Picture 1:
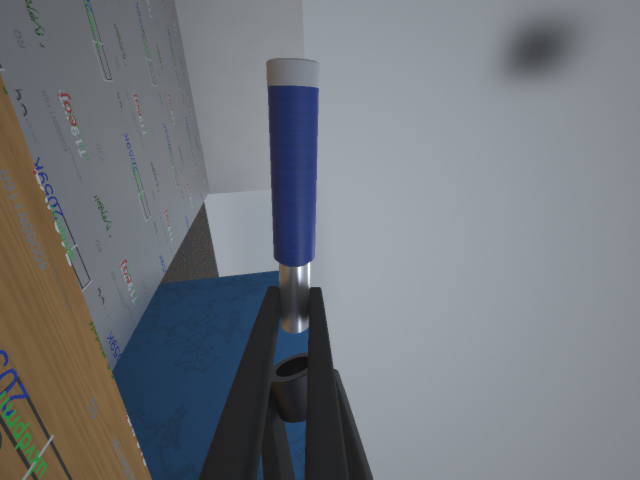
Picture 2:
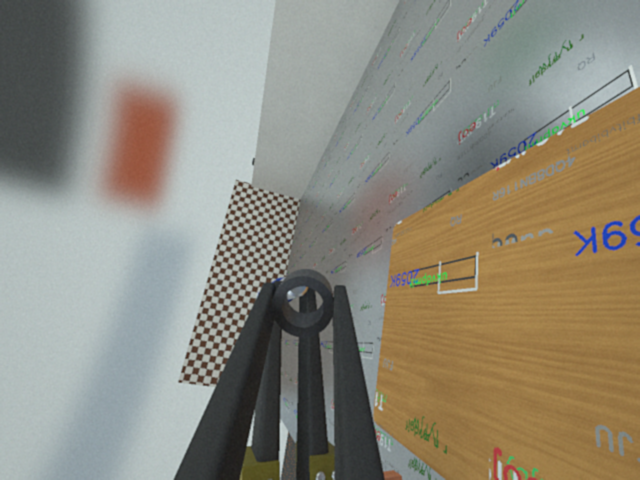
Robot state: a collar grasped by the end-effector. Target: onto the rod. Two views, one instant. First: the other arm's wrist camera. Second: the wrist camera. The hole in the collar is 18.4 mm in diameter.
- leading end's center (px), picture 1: (293,366)
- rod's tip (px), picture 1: (294,325)
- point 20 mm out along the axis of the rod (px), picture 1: (295,357)
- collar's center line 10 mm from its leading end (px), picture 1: (299,385)
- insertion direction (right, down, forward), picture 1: [0.03, -0.92, -0.39]
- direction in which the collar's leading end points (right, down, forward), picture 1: [-0.29, -0.96, -0.04]
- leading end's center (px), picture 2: (305,295)
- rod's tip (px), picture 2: (296,284)
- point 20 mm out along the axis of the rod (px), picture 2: (306,279)
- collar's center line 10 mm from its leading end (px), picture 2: (304,301)
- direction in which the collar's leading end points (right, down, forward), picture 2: [0.01, -0.08, 1.00]
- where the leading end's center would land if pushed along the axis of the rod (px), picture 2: (296,298)
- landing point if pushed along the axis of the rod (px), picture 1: (293,336)
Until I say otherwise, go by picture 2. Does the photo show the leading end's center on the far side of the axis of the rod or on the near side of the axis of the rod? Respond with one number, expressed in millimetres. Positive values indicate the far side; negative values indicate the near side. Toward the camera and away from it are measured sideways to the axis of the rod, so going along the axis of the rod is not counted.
-2.8
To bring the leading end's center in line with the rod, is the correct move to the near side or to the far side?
far side
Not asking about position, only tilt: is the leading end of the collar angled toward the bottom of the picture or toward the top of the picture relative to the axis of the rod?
up
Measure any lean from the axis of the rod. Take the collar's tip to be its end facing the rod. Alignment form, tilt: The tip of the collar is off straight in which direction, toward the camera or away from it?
The tip is off straight by 25° away from the camera.
